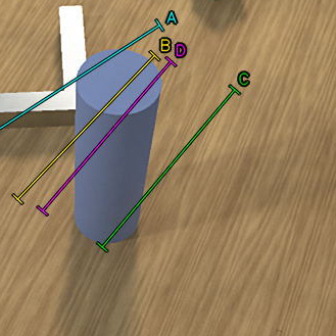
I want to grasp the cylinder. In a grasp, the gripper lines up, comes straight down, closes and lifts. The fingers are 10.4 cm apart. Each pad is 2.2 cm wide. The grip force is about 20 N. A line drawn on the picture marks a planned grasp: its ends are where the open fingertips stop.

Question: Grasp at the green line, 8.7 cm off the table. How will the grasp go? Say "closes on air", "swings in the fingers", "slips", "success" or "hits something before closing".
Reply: closes on air
